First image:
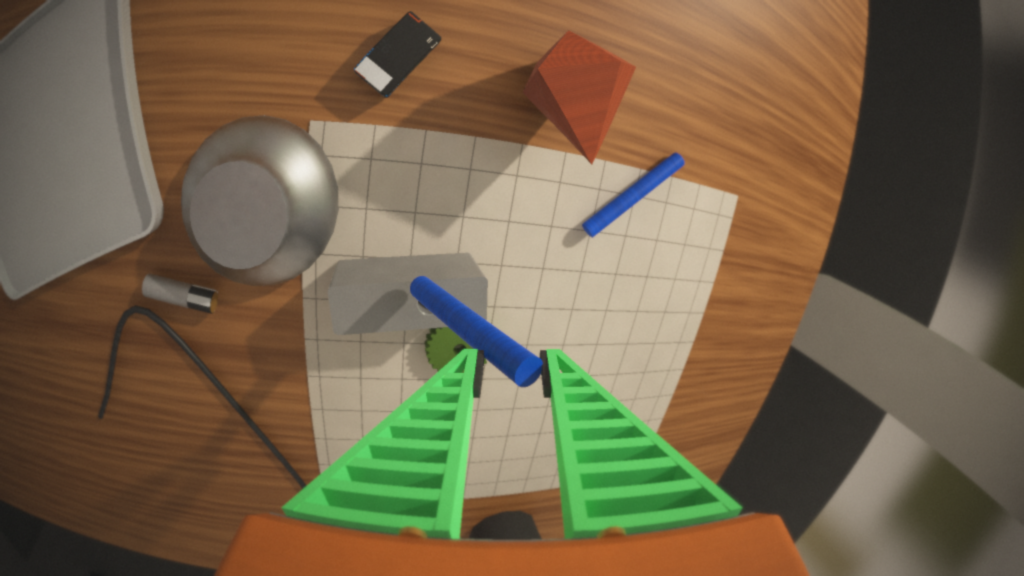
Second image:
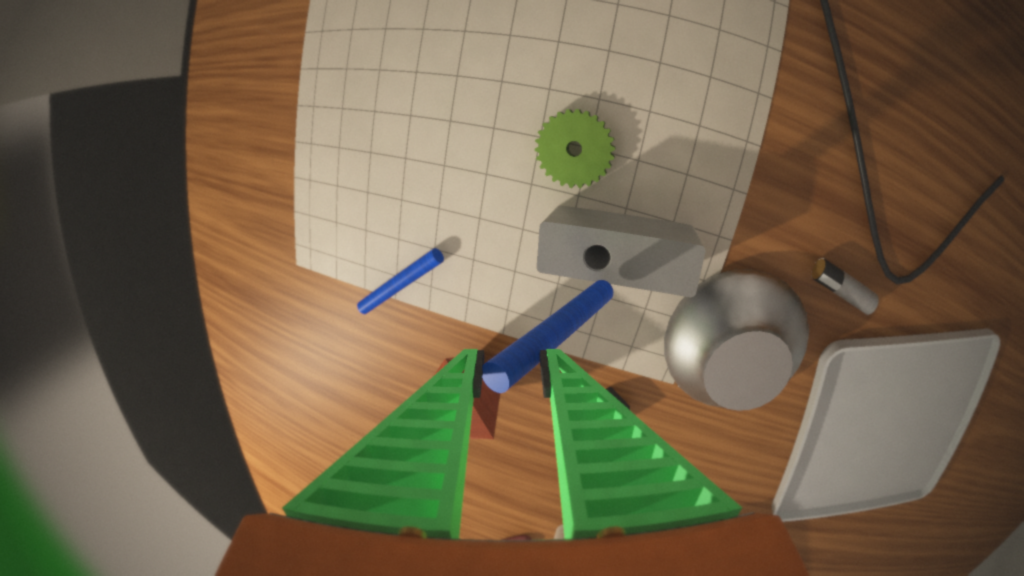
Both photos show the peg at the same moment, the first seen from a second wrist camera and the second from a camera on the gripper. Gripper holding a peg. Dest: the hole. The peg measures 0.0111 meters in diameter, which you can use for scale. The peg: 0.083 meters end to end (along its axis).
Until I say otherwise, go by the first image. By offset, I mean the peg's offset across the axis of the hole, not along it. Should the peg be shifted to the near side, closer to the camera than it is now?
No
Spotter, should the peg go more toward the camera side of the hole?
No
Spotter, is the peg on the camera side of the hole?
Yes
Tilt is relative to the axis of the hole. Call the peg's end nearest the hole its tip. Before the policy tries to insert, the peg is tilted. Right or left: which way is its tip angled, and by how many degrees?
Left, 19 degrees
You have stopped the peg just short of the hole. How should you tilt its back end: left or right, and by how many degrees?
Left, 19°
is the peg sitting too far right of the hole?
no
